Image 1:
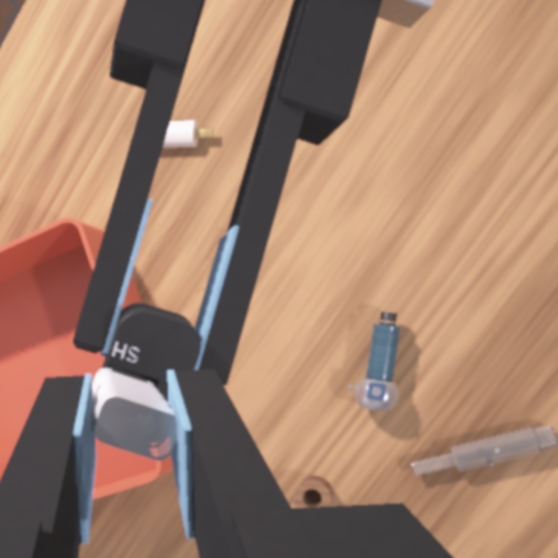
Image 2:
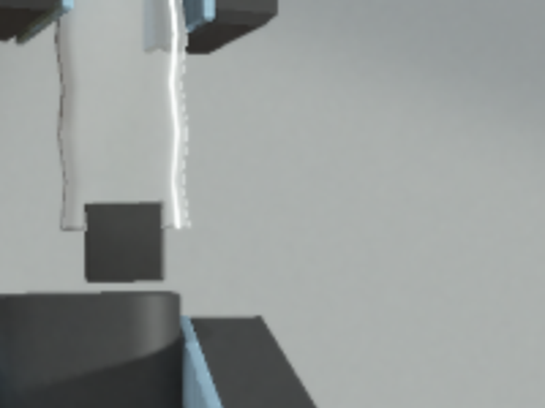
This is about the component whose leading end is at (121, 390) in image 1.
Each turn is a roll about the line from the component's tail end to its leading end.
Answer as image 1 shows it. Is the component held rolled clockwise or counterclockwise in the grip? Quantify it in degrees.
21 degrees clockwise
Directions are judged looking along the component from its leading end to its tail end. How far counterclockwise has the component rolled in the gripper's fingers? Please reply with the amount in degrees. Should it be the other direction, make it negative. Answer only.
+21
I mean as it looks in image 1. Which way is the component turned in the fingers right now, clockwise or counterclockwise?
clockwise
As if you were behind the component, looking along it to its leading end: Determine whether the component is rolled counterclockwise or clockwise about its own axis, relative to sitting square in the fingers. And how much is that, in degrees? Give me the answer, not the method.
21 degrees clockwise
